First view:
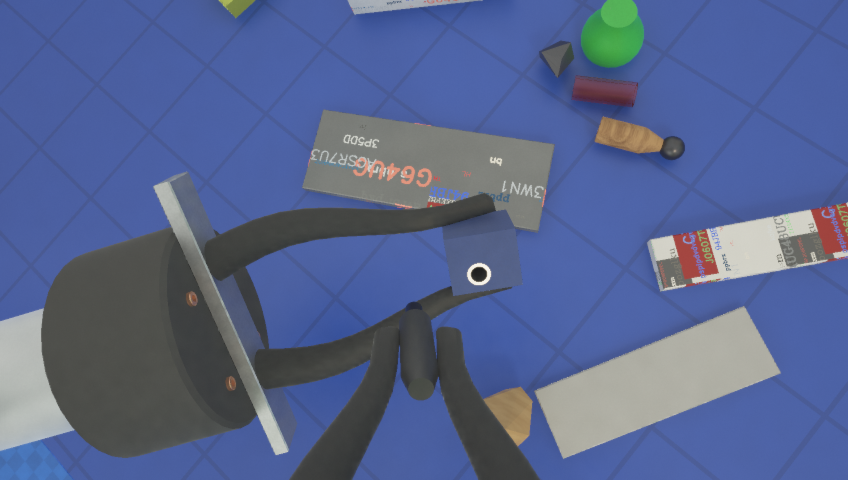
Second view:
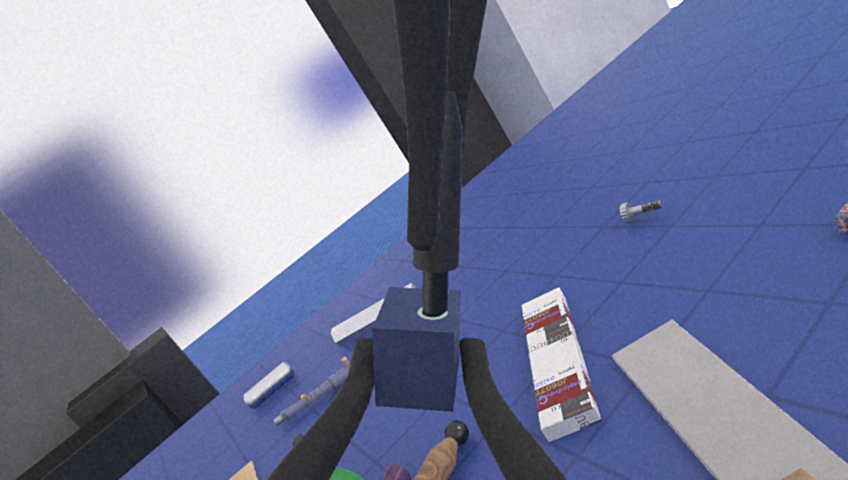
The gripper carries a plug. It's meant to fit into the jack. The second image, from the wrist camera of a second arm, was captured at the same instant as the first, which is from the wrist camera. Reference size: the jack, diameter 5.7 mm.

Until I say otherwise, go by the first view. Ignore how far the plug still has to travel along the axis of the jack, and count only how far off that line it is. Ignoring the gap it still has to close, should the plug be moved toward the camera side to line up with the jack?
Yes
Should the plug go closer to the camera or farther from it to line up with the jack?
Closer
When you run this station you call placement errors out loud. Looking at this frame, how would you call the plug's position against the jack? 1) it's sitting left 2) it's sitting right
1
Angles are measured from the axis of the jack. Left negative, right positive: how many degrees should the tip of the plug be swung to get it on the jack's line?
3°
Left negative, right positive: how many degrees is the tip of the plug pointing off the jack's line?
-3°
